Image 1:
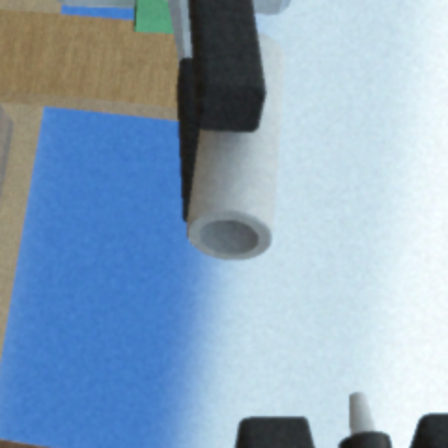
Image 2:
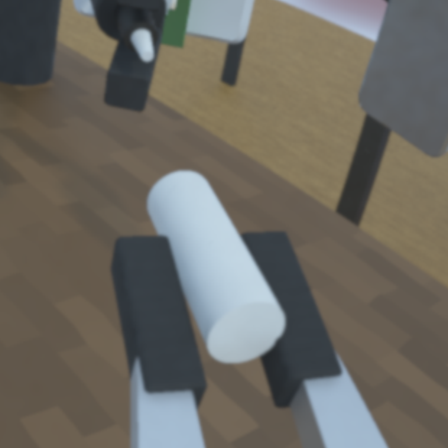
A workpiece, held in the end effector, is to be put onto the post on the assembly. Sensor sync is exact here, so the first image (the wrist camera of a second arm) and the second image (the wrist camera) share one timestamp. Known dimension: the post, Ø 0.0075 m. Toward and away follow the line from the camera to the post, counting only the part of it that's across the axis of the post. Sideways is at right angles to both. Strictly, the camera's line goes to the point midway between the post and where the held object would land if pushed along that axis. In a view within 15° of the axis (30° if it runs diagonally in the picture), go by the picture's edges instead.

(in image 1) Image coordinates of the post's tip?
[357, 395]
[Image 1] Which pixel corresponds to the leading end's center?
[229, 237]
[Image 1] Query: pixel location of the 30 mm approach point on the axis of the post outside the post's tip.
[323, 210]
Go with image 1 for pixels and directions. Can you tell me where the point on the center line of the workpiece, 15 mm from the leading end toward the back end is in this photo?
[238, 152]
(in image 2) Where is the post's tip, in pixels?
[147, 56]
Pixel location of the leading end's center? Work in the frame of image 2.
[178, 198]
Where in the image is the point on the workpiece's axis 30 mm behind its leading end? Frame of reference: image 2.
[235, 311]
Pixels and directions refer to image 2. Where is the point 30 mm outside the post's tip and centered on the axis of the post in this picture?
[184, 162]
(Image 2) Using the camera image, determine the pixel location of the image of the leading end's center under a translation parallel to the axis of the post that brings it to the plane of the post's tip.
[154, 121]
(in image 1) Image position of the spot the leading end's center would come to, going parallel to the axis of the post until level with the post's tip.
[245, 383]
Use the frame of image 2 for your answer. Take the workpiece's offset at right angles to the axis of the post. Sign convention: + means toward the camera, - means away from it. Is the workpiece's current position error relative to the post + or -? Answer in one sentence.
The error is -.
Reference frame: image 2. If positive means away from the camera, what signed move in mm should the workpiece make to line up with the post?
-15.4 mm
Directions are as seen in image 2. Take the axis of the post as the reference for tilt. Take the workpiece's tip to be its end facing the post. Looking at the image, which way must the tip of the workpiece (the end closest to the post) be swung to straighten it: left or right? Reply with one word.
right
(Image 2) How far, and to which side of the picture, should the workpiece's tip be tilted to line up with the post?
6.9° to the right
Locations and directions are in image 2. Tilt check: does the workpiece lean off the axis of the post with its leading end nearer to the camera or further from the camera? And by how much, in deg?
Further, 8.5°
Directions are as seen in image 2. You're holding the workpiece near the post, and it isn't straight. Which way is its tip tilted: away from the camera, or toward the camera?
away
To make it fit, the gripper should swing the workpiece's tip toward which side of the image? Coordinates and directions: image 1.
Right
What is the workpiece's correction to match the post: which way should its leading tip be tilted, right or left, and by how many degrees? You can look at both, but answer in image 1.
Right, 11.0 degrees
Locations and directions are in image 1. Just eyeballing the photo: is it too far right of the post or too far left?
It's too far left.
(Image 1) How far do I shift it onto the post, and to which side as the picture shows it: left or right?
13.7 mm to the right
